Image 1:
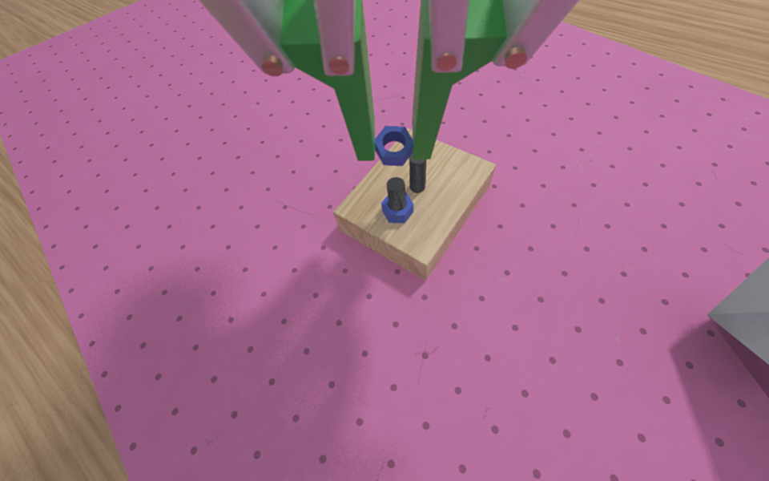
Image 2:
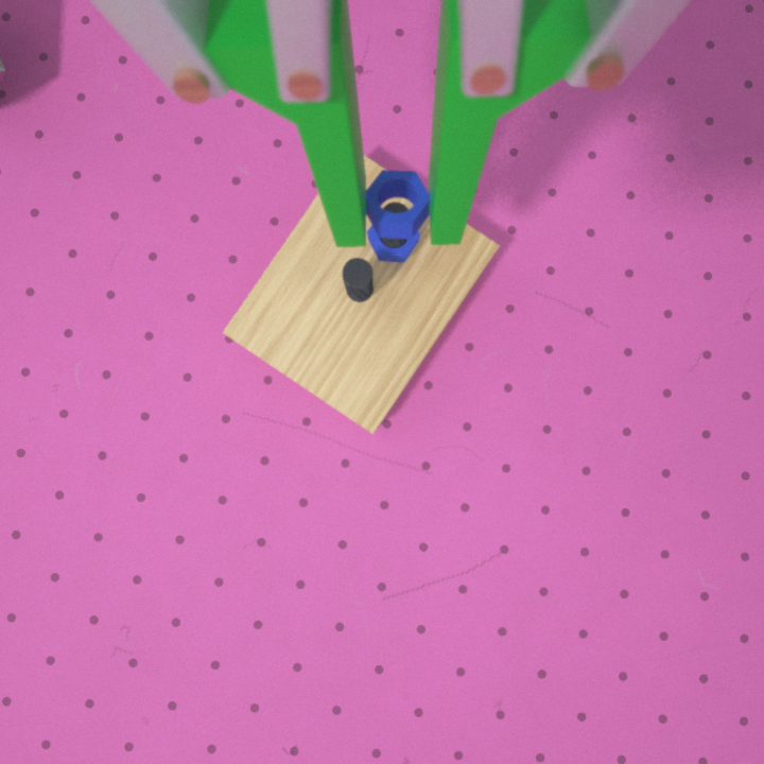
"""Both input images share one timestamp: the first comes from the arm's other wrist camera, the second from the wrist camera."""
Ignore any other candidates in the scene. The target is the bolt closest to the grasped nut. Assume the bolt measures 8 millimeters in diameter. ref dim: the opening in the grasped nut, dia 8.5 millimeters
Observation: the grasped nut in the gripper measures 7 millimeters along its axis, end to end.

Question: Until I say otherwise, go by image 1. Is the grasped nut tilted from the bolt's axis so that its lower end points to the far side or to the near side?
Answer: far side
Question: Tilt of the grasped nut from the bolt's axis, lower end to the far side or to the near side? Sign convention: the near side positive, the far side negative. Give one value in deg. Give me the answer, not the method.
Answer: -14
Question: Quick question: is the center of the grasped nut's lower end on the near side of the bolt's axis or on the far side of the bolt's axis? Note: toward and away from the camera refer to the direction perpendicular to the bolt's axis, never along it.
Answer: far side
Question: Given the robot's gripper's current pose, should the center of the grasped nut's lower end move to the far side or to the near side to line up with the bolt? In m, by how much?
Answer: 0.0042 m to the near side
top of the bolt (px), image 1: (395, 183)
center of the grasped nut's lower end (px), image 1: (394, 151)
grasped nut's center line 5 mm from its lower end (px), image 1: (394, 144)
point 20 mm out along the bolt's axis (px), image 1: (392, 147)
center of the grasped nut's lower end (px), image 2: (397, 213)
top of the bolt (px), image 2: (395, 216)
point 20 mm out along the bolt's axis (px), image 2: (398, 185)
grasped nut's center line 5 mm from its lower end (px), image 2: (397, 200)
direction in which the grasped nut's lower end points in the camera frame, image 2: [0.04, 0.27, 0.96]
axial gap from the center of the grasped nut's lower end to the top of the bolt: 0.0141 m
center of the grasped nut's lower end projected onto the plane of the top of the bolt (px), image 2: (395, 232)
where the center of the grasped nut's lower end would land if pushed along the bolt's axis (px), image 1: (395, 175)
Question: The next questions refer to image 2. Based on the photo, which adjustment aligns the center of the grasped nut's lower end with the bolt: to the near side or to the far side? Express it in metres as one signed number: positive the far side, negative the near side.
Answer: 0.0042
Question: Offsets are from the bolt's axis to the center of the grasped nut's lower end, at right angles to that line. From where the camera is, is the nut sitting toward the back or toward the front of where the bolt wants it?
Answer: front
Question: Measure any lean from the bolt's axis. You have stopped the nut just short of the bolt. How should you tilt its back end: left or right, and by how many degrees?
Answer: Right, 4°
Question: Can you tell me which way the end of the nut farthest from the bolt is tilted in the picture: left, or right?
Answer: Left
